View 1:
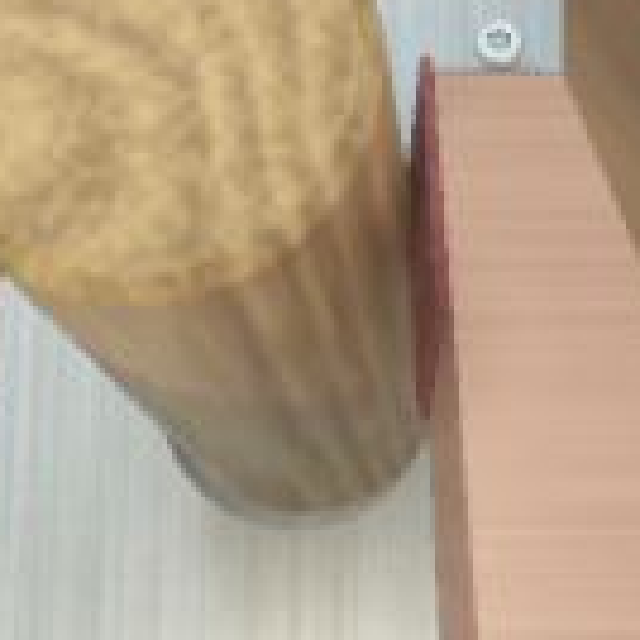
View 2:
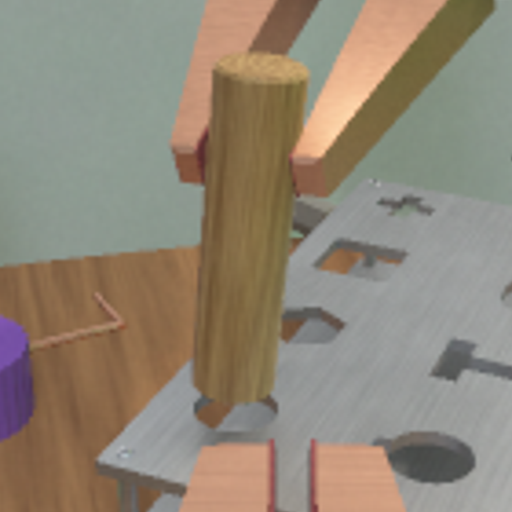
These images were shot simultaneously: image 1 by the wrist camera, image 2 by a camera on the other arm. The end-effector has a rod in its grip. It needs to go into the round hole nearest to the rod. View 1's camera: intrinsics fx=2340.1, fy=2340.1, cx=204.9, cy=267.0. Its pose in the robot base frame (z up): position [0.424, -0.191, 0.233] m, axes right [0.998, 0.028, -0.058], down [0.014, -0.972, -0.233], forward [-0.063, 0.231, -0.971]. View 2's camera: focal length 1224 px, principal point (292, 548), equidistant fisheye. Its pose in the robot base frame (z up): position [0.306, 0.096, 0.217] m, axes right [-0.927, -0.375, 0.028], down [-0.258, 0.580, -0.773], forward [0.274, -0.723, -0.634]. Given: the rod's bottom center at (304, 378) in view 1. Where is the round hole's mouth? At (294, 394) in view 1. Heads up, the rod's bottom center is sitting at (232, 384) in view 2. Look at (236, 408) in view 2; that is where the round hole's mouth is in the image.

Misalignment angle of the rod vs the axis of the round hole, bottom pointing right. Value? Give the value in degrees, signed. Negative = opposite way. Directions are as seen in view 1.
4
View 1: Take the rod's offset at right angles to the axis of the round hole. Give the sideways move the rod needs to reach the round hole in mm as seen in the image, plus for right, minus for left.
-1 mm
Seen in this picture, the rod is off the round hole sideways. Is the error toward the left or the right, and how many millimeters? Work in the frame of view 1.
Toward the right, 1 mm
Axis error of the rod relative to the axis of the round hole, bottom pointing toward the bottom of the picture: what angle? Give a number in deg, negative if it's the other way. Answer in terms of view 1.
-1
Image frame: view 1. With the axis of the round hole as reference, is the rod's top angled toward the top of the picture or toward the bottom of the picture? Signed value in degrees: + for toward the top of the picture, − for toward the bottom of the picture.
-1
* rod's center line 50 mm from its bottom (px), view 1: (233, 242)
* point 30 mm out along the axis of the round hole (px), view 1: (286, 319)
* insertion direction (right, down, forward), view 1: [0.06, 0.23, 0.97]
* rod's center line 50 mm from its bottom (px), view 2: (248, 211)
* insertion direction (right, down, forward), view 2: [-0.03, 0.77, 0.63]
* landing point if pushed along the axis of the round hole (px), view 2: (232, 407)
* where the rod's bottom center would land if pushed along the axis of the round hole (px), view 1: (306, 394)
